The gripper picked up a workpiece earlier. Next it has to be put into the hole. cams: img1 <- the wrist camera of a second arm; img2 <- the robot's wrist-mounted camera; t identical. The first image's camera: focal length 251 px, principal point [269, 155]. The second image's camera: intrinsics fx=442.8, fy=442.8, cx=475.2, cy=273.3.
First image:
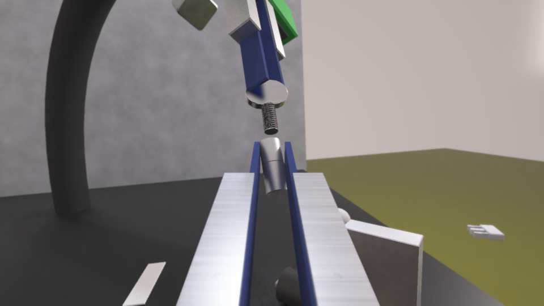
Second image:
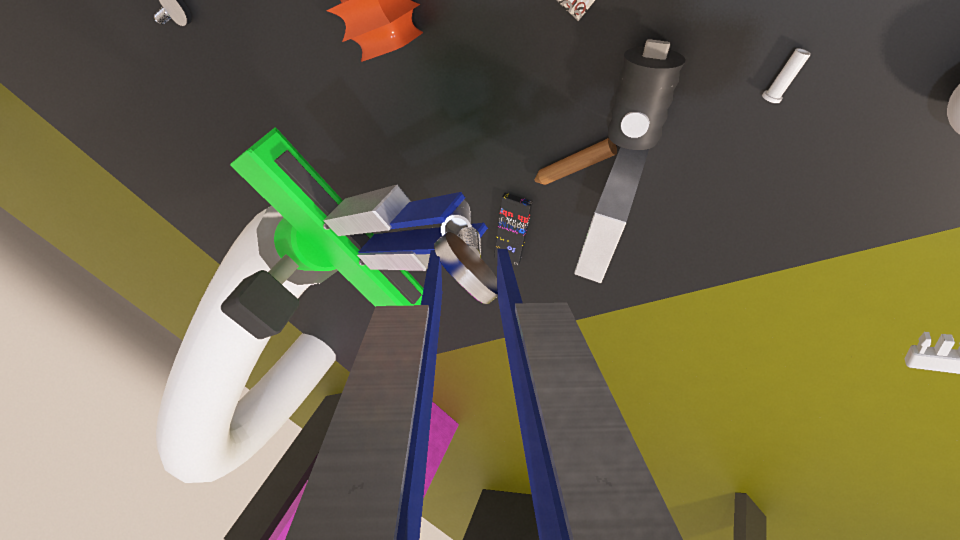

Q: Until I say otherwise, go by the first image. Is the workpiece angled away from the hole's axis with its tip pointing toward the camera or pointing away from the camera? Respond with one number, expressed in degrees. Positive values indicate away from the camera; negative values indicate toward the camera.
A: 2

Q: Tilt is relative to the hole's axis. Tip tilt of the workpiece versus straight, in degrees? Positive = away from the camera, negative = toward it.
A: +2°

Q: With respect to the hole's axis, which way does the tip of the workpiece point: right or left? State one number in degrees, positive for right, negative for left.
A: -2

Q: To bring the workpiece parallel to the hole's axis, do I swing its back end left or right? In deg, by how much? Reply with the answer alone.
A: Left, 2 degrees

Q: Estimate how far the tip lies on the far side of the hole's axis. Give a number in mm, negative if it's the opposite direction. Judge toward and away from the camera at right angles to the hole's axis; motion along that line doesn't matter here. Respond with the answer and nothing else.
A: 5

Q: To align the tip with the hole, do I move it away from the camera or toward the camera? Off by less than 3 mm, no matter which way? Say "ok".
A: Toward

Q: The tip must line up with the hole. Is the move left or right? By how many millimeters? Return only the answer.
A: Left, 3 mm

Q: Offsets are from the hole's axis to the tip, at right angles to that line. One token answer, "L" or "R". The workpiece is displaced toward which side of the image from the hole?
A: R
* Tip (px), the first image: [271, 131]
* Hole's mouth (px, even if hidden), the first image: [269, 142]
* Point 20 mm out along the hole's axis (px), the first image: [264, 117]
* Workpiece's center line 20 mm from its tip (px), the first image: [268, 107]
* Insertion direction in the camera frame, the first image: [0.15, 0.89, -0.43]
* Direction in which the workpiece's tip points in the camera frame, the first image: [0.12, 0.92, -0.39]
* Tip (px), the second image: [468, 237]
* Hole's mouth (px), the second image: [456, 229]
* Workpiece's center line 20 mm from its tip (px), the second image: [468, 255]
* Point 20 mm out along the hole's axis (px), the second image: [455, 244]
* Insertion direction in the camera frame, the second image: [-0.03, -0.39, 0.92]
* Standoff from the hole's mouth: 10 mm
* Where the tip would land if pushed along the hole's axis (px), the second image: [468, 229]
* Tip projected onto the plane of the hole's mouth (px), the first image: [273, 145]

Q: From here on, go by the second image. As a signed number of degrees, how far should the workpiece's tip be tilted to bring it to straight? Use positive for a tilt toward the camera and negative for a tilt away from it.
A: -3°

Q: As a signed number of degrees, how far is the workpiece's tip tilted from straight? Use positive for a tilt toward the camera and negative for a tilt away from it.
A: +3°

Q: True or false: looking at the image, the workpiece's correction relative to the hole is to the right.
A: False

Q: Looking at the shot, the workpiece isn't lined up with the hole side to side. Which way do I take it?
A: Left
